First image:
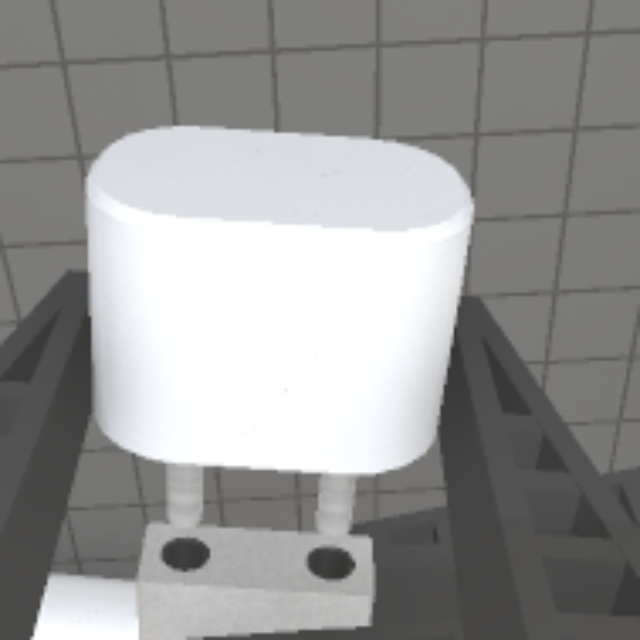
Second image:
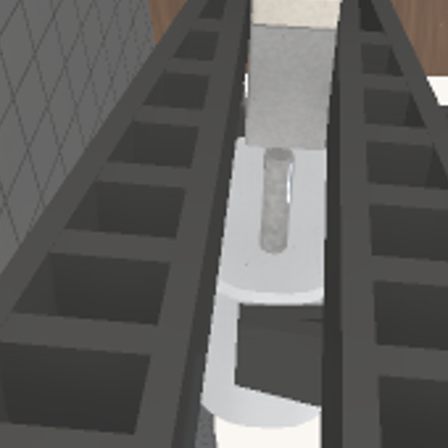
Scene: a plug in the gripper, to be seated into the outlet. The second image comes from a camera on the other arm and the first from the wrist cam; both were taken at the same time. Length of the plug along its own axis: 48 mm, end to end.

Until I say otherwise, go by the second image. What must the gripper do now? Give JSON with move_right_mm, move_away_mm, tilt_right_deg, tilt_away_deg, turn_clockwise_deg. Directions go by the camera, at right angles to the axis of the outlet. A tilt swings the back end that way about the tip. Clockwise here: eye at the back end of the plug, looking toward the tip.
{"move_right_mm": 0.4, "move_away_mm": -0.2, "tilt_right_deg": 0, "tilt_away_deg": 0, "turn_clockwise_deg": 0}

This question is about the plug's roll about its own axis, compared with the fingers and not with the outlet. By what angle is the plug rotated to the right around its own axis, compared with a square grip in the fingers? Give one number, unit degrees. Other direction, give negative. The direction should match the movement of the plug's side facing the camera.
0
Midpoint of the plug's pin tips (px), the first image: (258, 523)
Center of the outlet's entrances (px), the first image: (258, 558)
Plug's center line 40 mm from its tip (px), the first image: (277, 244)
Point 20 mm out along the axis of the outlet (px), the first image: (266, 435)
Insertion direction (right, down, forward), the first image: [-0.06, 0.83, 0.55]
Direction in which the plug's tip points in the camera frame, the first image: [-0.06, 0.83, 0.55]
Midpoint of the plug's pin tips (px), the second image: (281, 115)
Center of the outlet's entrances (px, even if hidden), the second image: (286, 87)
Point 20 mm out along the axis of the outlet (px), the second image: (278, 188)
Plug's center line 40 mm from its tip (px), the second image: (267, 299)
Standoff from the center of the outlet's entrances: 5.6 mm
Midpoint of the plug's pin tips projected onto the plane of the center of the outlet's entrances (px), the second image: (283, 86)
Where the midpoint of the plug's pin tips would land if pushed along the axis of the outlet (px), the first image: (256, 556)
